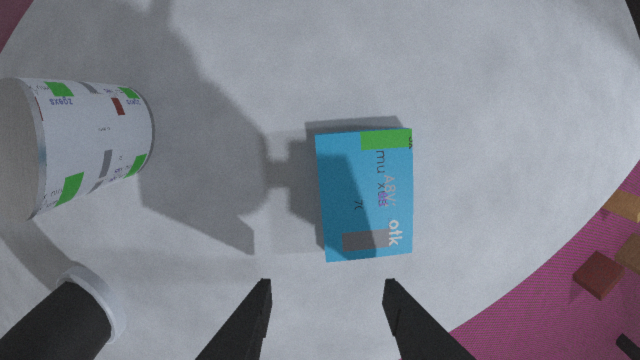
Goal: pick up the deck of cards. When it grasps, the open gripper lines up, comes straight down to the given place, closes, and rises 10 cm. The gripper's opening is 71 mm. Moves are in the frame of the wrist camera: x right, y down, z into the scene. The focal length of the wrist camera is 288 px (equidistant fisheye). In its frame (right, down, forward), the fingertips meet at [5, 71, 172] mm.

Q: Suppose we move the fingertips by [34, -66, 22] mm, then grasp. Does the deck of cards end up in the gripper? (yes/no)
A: no

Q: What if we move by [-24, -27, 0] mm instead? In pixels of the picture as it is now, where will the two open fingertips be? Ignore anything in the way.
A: [232, 249] and [347, 252]

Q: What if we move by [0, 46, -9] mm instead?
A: [273, 358] and [381, 357]

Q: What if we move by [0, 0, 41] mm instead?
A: [280, 272] and [372, 272]

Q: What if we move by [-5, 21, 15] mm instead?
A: [269, 311] and [370, 311]

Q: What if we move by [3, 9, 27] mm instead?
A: [282, 289] and [379, 289]

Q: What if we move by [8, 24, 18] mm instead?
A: [288, 312] and [387, 311]
